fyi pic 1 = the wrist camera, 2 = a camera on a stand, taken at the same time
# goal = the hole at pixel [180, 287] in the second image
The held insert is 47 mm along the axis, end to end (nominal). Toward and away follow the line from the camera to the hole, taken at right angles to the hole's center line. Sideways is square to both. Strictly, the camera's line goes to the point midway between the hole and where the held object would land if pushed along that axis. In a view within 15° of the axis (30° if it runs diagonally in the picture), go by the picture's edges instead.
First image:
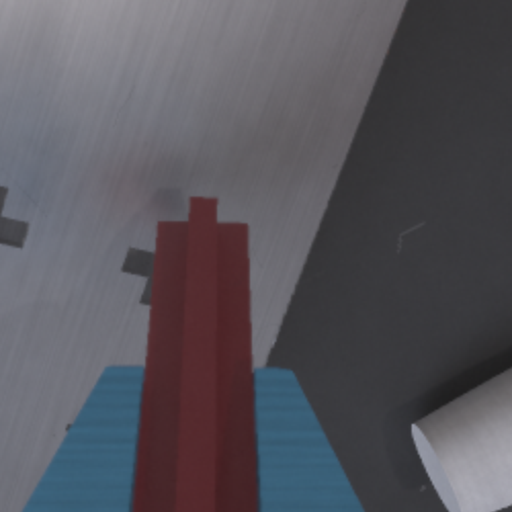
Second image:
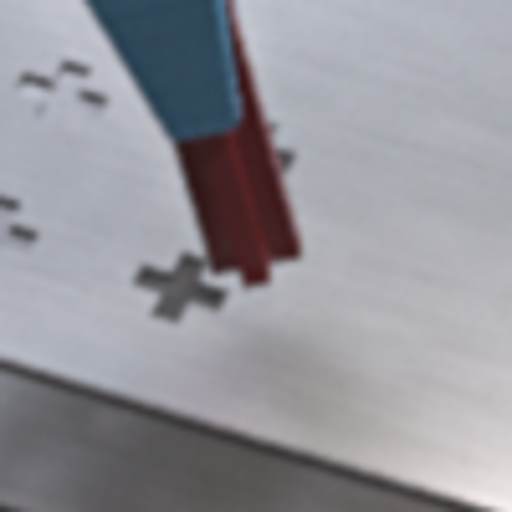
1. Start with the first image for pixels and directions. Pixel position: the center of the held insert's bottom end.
(202, 232)

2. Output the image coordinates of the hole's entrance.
(165, 268)

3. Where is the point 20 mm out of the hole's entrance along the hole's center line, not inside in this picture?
(202, 359)

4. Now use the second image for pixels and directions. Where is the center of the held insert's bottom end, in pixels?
(257, 259)

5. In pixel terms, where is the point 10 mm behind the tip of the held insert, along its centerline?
(233, 178)

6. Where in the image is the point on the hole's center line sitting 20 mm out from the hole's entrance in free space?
(193, 149)

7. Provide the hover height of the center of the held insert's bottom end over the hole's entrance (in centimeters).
0.7

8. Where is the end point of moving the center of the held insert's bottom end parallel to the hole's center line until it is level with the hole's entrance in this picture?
(252, 310)

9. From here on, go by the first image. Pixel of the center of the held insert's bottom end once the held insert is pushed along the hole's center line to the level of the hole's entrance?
(188, 206)

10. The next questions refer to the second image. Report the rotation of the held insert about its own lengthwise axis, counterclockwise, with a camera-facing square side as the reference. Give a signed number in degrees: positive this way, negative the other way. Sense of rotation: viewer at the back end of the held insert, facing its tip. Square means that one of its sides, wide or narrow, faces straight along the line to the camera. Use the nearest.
-10

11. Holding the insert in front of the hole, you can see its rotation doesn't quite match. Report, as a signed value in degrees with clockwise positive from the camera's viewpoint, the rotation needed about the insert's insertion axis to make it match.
+20 degrees

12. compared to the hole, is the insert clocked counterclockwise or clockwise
counterclockwise

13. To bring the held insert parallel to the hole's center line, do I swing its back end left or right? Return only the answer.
Right

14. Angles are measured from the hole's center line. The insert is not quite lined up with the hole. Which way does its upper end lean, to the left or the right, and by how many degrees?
To the left, 19°

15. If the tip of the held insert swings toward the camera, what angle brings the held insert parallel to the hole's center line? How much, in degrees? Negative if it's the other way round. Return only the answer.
-12

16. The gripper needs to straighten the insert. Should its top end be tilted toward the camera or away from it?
toward

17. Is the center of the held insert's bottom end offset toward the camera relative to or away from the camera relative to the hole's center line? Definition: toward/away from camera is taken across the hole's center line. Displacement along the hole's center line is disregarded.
Toward

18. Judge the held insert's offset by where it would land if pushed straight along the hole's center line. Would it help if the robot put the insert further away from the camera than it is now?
Yes

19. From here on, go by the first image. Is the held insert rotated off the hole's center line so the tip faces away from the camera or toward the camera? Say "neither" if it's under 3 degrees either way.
Toward

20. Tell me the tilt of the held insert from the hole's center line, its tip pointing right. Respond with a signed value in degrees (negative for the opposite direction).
18

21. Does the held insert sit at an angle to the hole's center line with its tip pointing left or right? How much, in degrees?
18 degrees right
